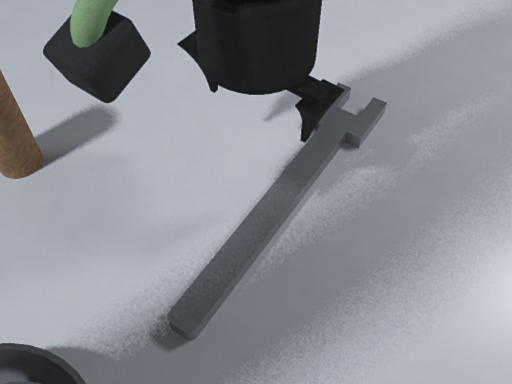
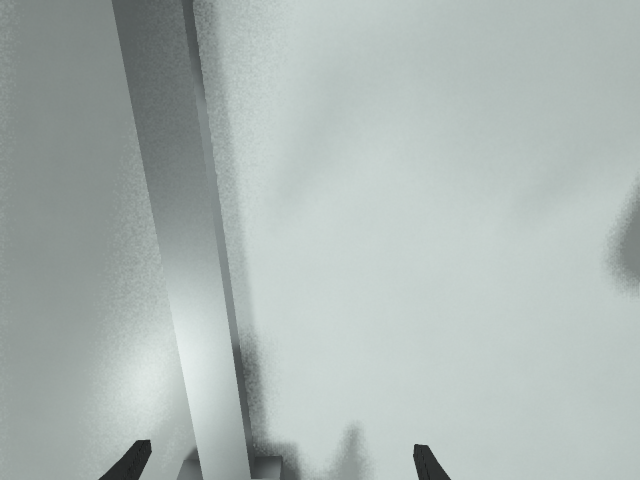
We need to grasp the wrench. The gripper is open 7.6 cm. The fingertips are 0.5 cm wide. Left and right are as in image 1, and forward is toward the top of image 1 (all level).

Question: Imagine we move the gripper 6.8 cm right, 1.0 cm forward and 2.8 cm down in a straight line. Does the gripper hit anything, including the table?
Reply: No
